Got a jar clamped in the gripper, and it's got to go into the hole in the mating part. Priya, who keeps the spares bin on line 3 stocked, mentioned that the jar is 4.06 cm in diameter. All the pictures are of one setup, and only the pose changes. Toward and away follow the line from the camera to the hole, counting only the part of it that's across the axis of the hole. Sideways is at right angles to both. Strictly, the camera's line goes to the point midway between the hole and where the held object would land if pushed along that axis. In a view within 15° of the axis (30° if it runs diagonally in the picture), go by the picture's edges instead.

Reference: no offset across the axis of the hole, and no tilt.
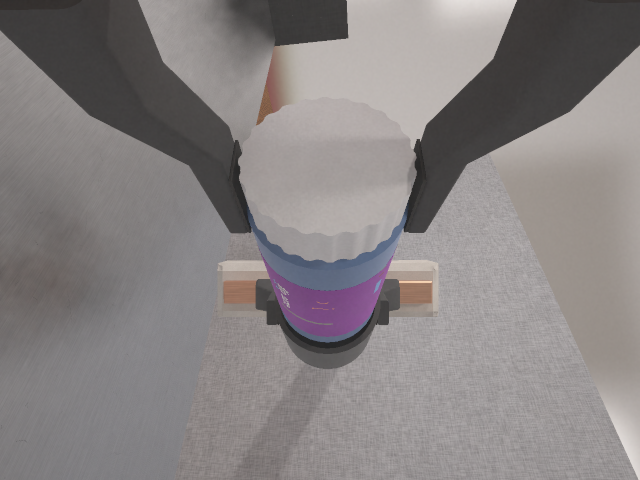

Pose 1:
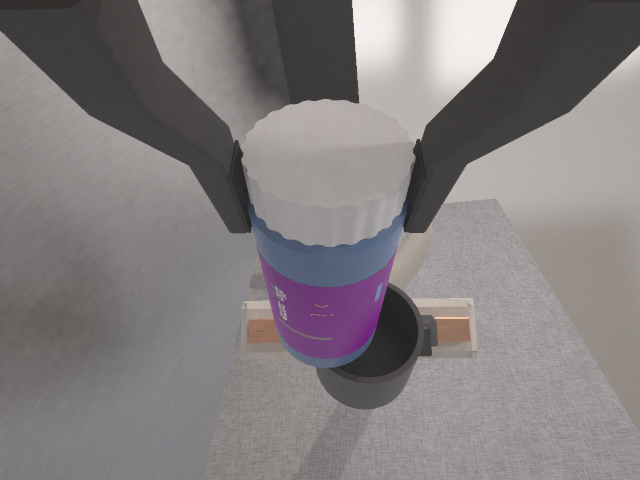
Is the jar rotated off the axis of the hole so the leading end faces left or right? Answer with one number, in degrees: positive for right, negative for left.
-3
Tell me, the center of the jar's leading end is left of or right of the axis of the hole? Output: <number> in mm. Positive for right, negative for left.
-16.6
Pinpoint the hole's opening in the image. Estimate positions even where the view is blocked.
x=366, y=325
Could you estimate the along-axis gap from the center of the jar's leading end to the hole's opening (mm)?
2.2 mm

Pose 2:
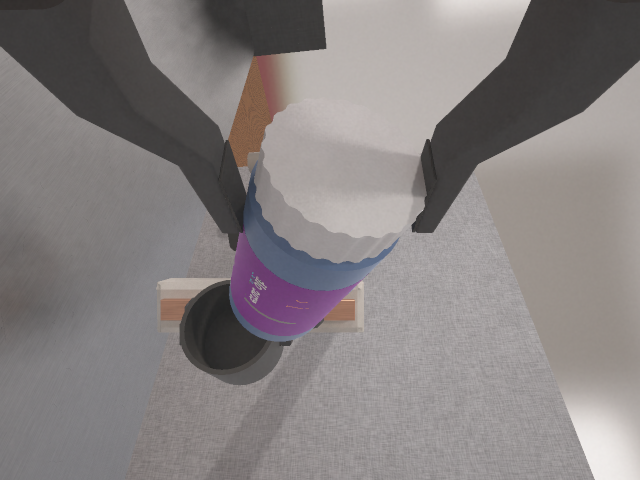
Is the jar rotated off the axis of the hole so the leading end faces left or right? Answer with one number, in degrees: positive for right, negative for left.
-14
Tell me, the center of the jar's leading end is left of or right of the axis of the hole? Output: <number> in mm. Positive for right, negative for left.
25.6
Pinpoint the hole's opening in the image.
x=228, y=324
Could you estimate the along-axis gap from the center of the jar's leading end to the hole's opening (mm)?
28.6 mm

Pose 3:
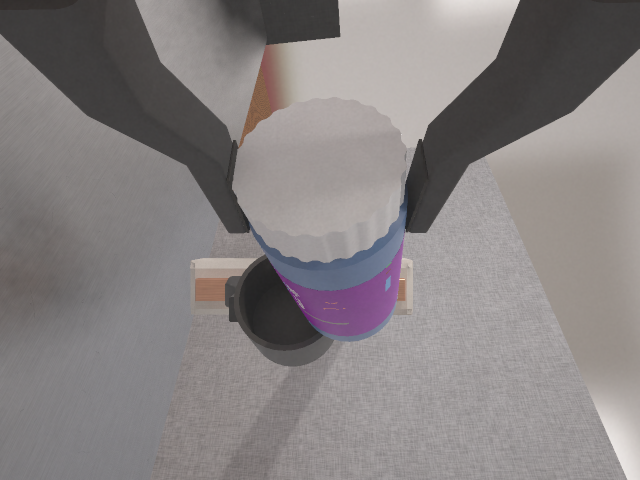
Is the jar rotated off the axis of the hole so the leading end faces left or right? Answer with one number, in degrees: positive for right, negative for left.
8
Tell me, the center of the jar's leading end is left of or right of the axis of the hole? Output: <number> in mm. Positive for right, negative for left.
26.4
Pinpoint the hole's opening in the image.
x=287, y=296
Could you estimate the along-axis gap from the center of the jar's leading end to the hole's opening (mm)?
3.5 mm

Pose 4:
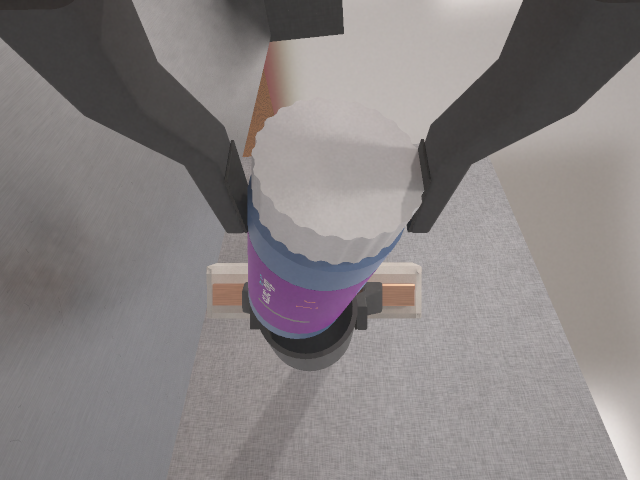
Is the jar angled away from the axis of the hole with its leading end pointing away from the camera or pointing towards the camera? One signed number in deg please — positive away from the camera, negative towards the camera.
2
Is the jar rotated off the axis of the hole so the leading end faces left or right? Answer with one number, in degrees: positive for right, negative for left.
-11
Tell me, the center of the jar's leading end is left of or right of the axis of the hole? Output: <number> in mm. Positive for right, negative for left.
-3.1
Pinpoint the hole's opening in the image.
x=306, y=306
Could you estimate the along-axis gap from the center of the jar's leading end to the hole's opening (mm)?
14.4 mm

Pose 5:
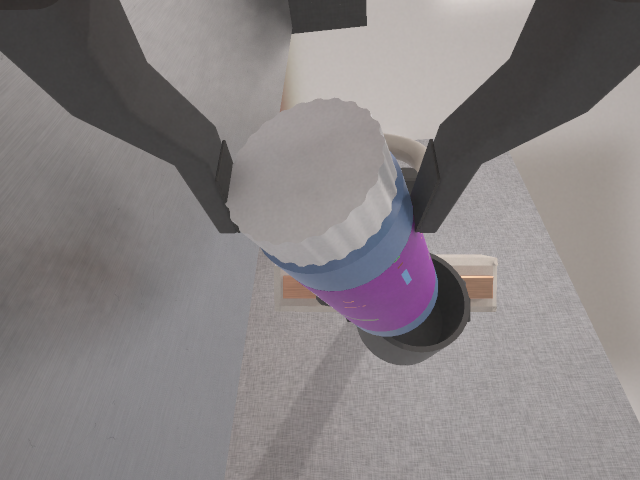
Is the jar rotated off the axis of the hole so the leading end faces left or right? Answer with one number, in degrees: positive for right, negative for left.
18
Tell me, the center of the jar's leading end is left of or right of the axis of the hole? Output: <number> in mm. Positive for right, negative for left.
-11.6
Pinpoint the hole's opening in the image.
x=415, y=297
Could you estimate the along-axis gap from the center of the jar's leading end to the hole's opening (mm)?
8.4 mm

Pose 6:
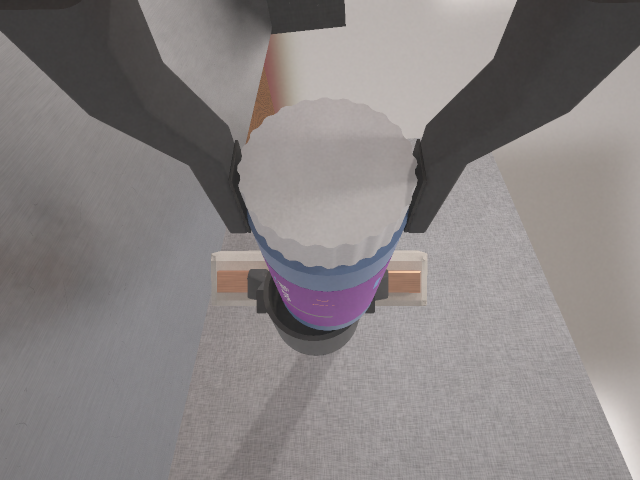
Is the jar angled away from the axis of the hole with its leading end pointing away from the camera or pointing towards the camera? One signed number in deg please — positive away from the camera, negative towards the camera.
3
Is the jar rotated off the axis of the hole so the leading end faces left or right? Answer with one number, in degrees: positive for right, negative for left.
0
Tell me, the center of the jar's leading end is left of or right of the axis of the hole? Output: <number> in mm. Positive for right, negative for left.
5.9
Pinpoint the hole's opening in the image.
x=314, y=289
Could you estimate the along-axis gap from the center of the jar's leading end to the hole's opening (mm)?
8.4 mm

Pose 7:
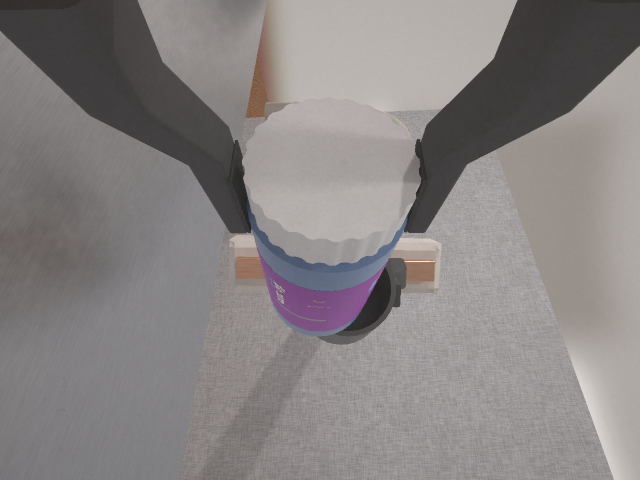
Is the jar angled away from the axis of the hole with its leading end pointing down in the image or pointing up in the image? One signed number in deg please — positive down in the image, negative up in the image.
5
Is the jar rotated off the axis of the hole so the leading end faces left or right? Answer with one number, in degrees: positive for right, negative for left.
-1
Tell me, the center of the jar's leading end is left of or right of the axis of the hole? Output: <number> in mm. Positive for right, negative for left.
-13.9
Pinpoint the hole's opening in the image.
x=346, y=285
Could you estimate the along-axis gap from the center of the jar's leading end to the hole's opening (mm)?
13.3 mm
